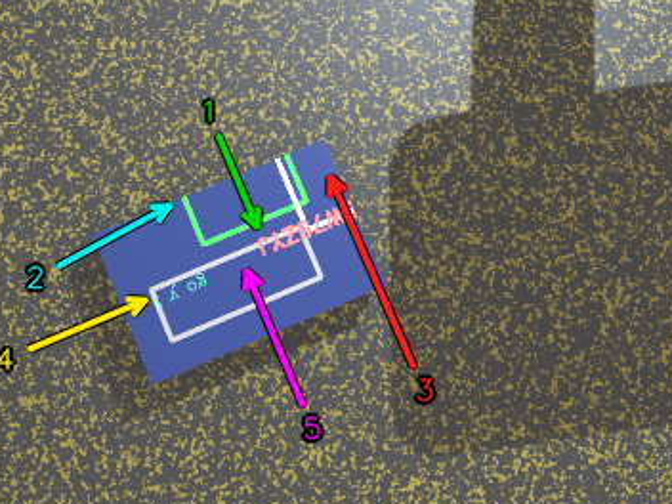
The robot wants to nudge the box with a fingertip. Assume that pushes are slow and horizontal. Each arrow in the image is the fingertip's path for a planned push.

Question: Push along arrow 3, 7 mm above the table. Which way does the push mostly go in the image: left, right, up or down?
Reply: up

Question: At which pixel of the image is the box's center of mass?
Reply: (239, 260)

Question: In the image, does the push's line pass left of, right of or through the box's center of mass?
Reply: Right of it

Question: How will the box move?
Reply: It slides, and turns counterclockwise by about 50° (seen from above).
